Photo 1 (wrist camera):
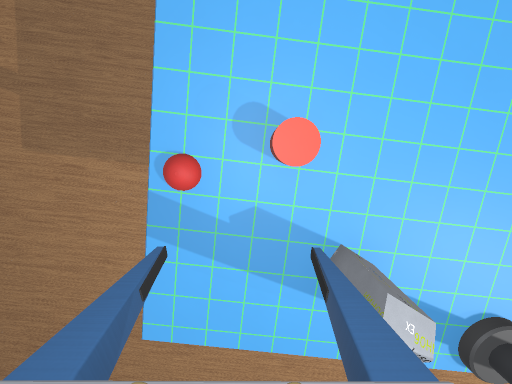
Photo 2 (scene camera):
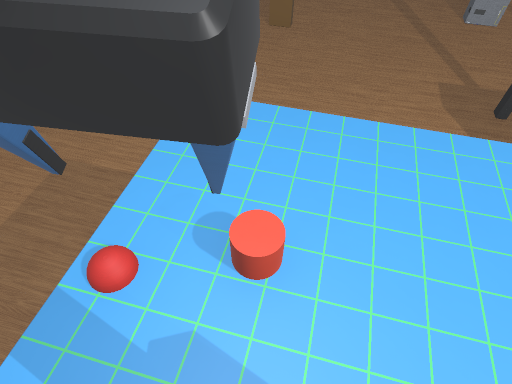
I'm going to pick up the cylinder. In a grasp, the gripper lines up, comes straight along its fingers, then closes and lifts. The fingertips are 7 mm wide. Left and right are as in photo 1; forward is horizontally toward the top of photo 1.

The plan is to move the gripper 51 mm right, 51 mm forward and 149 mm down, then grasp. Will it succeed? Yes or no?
Yes

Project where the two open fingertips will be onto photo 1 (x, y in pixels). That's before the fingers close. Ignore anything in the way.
(259, 152) and (325, 153)

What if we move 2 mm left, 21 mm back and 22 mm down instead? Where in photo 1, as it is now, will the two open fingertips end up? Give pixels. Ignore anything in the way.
(179, 267) and (298, 267)

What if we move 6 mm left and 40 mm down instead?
(181, 225) and (288, 226)
